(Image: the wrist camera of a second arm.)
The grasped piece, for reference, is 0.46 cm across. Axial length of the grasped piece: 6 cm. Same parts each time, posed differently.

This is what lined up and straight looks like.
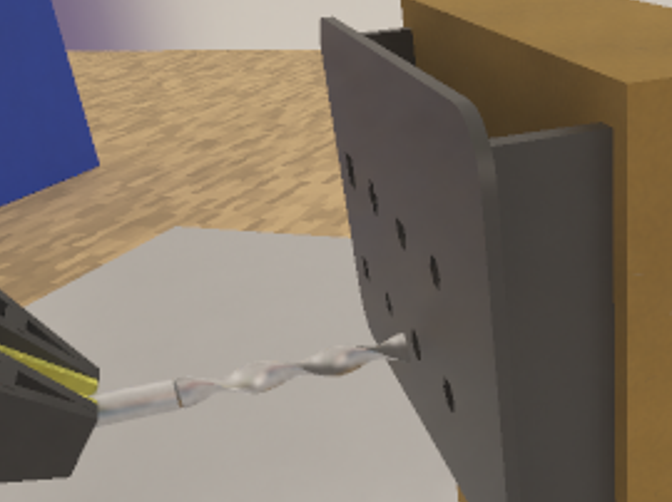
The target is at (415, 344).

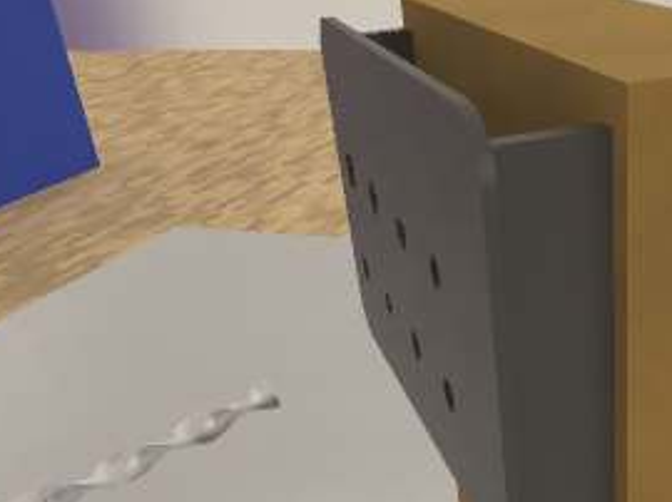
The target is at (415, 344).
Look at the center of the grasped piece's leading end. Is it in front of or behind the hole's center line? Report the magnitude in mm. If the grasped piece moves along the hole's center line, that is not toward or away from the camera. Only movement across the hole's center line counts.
0 mm
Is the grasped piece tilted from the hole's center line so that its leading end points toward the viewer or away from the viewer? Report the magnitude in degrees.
Away, 10°

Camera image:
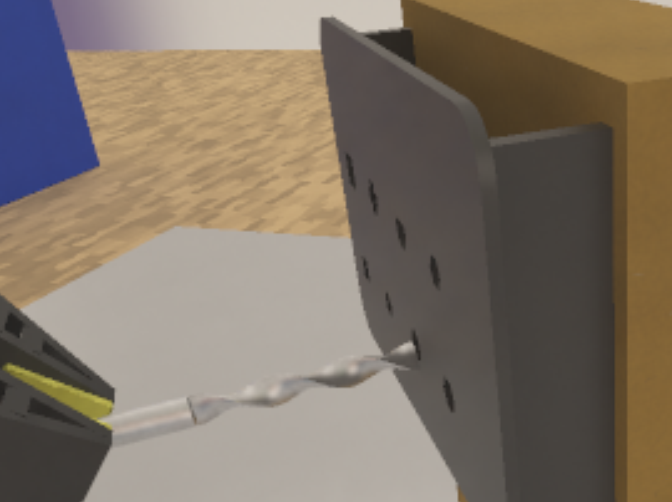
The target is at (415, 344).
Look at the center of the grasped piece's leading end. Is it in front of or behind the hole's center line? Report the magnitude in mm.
Behind, 1 mm
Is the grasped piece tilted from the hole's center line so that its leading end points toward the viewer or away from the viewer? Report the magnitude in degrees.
Away, 3°

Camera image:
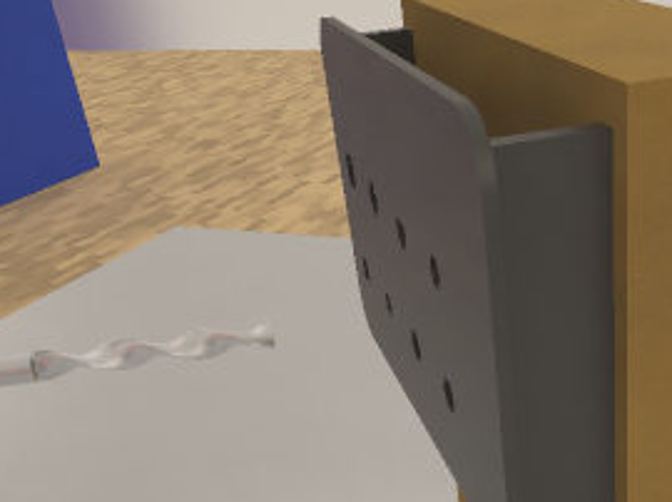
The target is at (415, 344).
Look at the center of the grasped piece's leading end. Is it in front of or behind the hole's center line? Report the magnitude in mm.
Behind, 7 mm
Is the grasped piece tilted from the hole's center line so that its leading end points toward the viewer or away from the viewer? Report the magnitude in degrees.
Toward, 3°

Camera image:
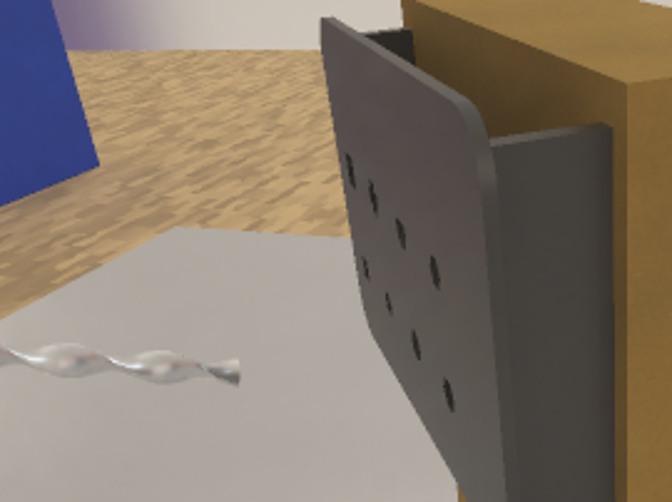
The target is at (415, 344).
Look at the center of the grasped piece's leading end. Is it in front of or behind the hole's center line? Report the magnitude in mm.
In front, 3 mm
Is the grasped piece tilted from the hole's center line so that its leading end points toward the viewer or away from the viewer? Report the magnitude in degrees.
Away, 9°

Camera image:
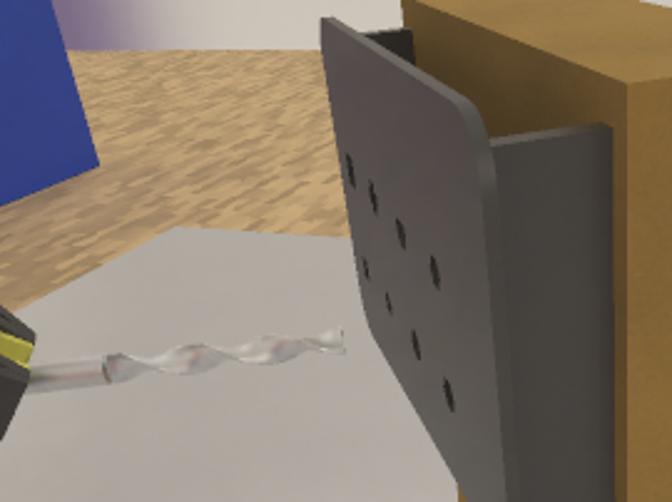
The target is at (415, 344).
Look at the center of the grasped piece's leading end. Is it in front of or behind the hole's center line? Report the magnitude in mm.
In front, 1 mm
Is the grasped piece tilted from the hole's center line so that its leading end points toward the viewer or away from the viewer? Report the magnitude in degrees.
Toward, 11°

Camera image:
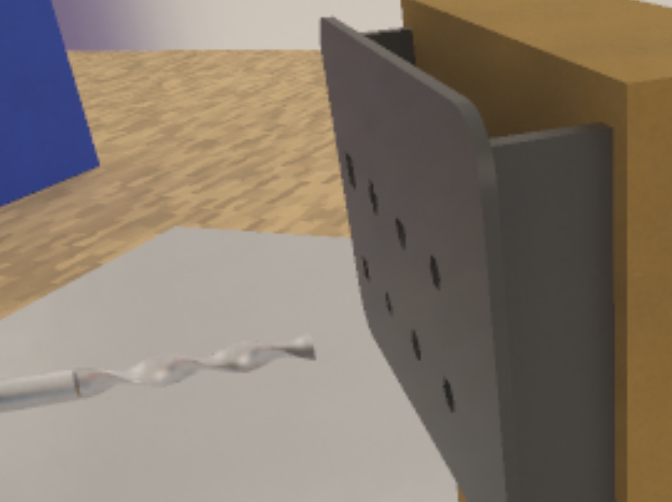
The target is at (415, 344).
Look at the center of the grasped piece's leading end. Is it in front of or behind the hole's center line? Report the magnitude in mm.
Behind, 6 mm
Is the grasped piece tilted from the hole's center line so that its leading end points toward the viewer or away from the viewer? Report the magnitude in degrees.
Away, 2°

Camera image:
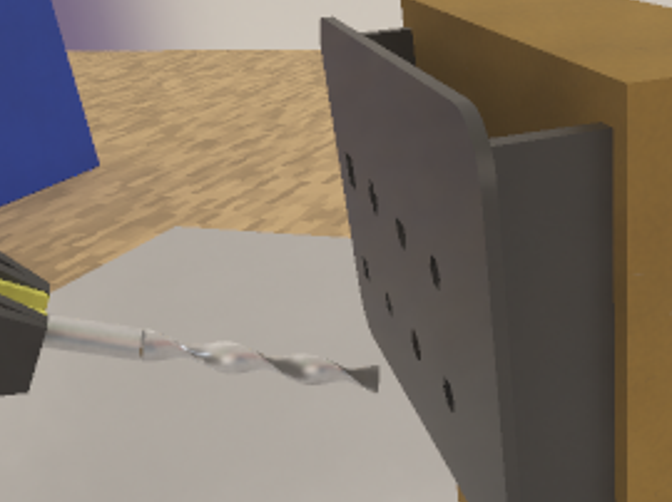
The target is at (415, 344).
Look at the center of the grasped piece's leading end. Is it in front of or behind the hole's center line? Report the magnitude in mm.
Behind, 2 mm
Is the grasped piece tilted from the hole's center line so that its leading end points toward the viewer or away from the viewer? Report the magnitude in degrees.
Away, 5°
